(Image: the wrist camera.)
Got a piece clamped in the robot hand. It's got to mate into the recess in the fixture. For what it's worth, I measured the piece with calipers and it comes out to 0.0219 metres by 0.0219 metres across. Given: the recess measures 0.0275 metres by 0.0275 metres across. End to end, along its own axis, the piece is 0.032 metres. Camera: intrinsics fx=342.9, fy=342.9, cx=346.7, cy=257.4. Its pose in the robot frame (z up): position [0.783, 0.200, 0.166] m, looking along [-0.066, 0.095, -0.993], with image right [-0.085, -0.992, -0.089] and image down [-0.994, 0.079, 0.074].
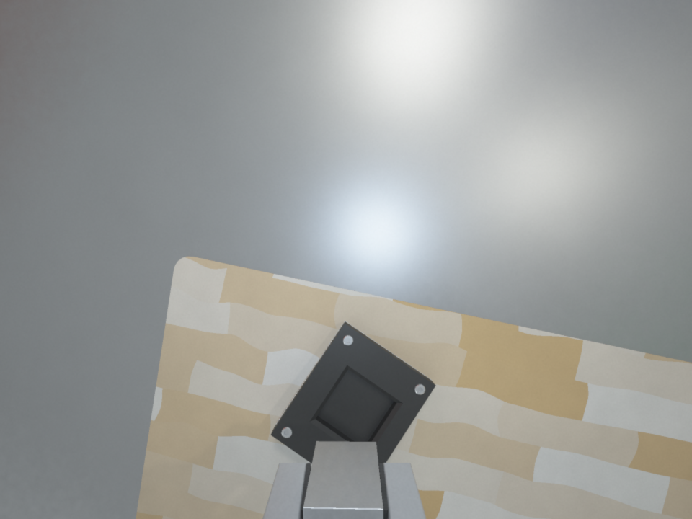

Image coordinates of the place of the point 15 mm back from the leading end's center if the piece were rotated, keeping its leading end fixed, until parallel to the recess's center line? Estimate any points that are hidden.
x=346, y=496
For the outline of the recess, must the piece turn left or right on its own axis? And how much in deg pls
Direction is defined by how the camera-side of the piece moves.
34° right
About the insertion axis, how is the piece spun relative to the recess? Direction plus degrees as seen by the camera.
CCW 34°
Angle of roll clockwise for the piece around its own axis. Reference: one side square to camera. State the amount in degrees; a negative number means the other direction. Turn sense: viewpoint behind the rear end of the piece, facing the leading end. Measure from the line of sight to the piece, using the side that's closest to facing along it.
-2
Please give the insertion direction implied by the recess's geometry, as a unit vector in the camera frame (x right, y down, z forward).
[0.00, 0.06, 1.00]
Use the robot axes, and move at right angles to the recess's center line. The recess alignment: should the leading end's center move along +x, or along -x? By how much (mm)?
8 mm +x
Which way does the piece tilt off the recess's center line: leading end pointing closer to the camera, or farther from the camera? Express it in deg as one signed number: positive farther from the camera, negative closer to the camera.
-5
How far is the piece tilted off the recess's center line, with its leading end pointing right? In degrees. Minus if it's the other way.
1
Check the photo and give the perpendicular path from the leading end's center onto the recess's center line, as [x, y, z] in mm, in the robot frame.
[8.4, -5.1, -1.6]
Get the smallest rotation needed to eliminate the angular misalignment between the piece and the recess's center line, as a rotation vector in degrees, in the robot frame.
[2, 5, 0]
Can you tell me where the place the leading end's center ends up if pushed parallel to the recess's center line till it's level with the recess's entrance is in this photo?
x=346, y=432
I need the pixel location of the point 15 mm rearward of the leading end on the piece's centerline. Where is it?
x=345, y=500
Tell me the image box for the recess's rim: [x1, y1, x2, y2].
[314, 370, 397, 455]
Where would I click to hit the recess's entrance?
x=356, y=412
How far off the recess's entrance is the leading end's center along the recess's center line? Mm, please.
31 mm
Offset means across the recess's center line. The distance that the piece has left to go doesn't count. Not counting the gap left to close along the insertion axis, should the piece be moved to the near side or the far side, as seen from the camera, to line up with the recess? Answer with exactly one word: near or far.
near
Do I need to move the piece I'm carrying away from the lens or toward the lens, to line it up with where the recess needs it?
I need to move it toward the lens.
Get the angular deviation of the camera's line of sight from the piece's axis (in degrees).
34
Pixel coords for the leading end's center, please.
x=346, y=470
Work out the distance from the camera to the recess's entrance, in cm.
17.4 cm
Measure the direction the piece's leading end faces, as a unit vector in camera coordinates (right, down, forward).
[0.02, -0.04, 1.00]
